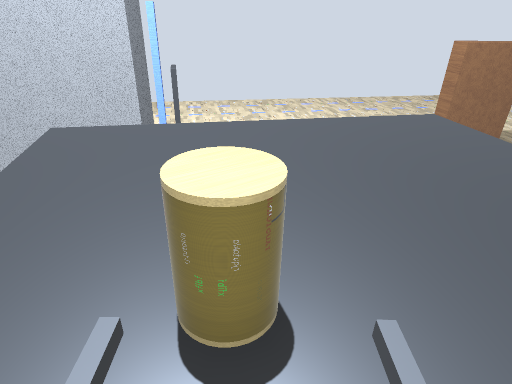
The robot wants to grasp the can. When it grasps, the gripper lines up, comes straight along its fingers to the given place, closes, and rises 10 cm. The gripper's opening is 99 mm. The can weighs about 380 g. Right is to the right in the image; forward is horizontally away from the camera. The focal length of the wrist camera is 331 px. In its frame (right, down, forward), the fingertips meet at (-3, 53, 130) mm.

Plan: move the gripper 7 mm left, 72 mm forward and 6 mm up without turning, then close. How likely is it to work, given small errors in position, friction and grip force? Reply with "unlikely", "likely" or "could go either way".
could go either way

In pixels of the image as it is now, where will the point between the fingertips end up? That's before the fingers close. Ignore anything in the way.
(238, 216)

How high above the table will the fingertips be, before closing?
87 mm

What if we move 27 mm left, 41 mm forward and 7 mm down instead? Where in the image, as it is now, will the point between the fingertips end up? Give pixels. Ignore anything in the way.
(197, 268)

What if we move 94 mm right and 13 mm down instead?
(474, 351)
